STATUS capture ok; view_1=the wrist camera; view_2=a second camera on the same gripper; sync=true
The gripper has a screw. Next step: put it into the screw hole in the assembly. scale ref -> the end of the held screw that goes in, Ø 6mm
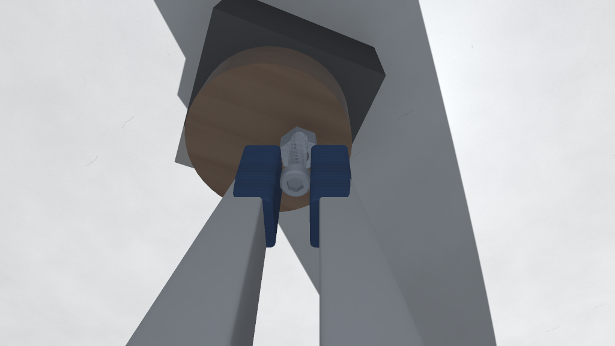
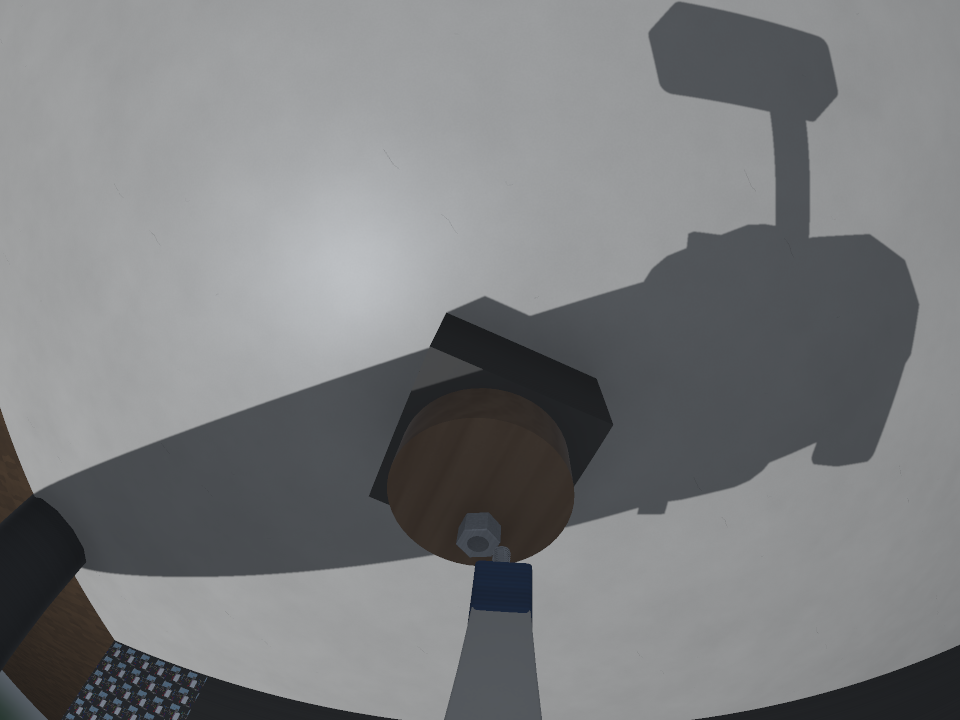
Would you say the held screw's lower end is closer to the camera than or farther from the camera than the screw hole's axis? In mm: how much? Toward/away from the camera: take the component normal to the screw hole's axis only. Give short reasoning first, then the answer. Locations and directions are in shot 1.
Shot 1: tip at [299, 139], screw hole at [298, 155]
Shot 2: tip at [501, 551], screw hole at [477, 544]
Let g be the gap along the axis, d the offset away from shot 1's camera, and s the offset to the right in shot 1
s ≈ -0.2 mm
In shot 1 it looks -5.9 mm out along the axis: 0.49 g + 0.87 d = -5.9
In shot 2 it looks 1.9 mm out along the axis: 0.68 g - 0.03 d + 0.73 s = 1.9
Solving: g = 2.6 mm, d = -8.3 mm
Answer: closer, 8.3 mm
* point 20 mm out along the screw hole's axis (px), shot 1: [296, 185]
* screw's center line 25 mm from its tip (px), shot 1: [296, 176]
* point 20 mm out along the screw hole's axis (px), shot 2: [473, 586]
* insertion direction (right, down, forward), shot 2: [0.07, -0.36, 0.93]
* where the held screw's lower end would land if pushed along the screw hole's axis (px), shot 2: [501, 546]
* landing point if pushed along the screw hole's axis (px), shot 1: [299, 135]
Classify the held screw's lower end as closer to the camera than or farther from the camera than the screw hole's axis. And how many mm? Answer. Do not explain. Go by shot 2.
farther, 0.5 mm
